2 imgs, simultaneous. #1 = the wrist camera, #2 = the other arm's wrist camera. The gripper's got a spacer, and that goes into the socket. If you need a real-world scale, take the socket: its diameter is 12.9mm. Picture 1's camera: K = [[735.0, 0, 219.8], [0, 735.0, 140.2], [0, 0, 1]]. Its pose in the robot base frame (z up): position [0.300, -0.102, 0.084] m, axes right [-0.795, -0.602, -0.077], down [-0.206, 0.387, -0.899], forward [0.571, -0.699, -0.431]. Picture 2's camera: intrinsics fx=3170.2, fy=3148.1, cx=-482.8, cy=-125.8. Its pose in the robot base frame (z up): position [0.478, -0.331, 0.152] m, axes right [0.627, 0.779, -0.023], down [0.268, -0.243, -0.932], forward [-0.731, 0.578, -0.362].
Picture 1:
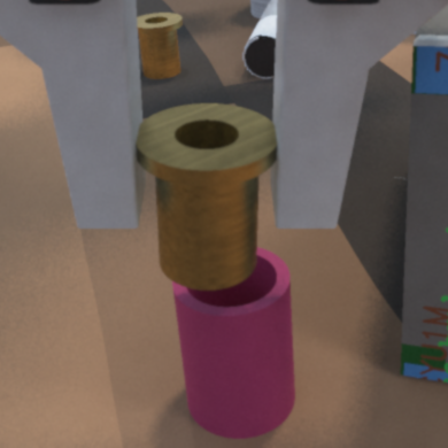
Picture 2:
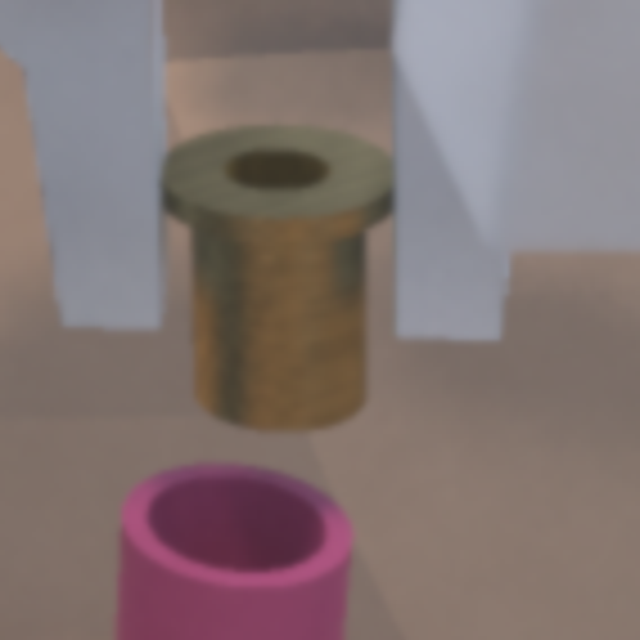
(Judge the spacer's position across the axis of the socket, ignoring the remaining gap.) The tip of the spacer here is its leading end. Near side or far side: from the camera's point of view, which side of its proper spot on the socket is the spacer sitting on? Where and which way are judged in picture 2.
Far side

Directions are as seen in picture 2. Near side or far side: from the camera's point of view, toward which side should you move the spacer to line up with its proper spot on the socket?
Near side

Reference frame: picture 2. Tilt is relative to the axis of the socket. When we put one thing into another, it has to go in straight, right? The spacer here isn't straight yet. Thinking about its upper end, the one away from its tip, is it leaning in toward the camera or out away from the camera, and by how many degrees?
Out away from the camera, 2 degrees.

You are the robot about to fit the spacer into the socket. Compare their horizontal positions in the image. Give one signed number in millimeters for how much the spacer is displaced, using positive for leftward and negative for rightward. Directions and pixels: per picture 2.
-2.5 mm

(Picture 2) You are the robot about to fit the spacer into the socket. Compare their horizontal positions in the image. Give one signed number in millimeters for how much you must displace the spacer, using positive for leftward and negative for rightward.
+2.5 mm

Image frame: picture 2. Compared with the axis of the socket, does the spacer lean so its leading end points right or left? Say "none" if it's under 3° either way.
right

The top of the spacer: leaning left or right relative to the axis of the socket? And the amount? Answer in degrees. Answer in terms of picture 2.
left, 4°
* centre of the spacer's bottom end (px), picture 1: (208, 258)
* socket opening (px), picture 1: (231, 277)
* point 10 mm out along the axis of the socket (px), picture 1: (225, 216)
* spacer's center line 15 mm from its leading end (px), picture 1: (207, 156)
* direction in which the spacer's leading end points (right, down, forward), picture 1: [0.00, 0.88, 0.47]
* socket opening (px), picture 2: (236, 522)
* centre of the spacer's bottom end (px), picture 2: (280, 392)
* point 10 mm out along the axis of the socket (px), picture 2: (244, 404)
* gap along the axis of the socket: 7.7 mm
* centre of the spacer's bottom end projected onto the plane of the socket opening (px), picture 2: (273, 482)
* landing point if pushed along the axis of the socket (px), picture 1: (212, 306)
